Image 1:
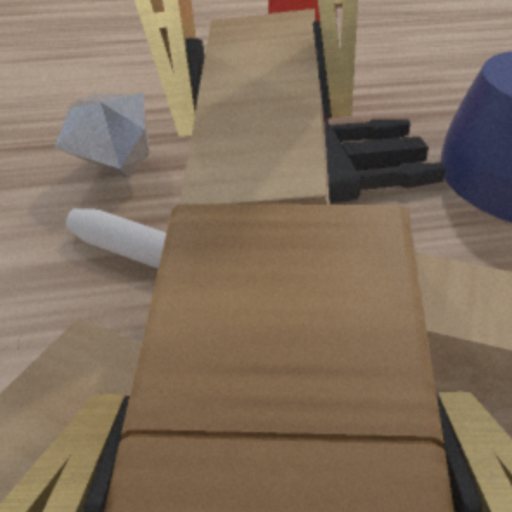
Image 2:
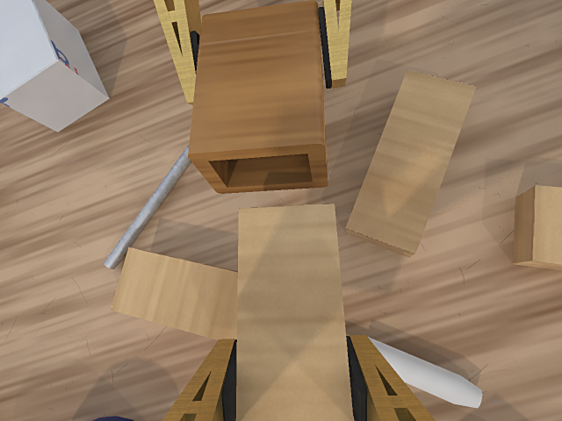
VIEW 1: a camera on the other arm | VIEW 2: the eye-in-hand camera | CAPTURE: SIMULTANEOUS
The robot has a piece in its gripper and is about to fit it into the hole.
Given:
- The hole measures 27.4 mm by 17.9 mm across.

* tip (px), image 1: (258, 234)
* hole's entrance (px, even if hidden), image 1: (290, 264)
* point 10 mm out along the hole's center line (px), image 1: (292, 221)
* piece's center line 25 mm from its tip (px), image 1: (262, 147)
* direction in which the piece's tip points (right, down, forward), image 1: [-0.02, 0.62, -0.79]
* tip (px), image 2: (287, 215)
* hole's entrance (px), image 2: (263, 172)
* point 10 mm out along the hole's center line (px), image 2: (262, 204)
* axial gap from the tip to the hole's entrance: 12 mm
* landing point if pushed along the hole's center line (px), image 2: (287, 178)
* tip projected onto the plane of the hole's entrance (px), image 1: (254, 286)
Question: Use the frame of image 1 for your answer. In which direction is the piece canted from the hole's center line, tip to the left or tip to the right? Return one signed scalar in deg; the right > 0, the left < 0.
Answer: 2
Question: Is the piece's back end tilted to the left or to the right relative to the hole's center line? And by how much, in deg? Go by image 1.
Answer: 2° left
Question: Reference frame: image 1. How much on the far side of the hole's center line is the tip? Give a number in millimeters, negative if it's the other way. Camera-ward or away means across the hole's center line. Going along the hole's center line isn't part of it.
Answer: 6
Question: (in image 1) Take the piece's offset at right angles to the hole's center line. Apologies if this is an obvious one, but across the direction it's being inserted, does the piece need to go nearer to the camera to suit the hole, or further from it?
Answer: nearer
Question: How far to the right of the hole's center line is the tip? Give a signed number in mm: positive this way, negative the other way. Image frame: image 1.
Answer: -6
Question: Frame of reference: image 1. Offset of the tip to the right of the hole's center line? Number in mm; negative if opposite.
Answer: -6
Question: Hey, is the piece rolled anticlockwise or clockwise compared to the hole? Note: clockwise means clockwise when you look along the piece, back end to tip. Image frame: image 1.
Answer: clockwise
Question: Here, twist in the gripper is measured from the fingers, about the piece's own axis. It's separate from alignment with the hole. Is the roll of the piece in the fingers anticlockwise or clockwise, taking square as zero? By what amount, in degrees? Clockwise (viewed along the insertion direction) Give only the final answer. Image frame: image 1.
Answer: 2° anticlockwise
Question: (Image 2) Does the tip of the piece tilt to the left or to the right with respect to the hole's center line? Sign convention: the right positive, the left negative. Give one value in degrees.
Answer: -2
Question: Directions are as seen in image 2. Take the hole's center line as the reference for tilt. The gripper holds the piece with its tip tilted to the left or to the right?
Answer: The tip is tilted to the left.
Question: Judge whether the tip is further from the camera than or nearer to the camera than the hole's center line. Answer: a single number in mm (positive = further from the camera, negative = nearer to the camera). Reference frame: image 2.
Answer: 4
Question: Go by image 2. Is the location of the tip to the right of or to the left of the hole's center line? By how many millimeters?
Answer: 7 mm right
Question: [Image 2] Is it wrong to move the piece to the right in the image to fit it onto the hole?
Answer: Yes
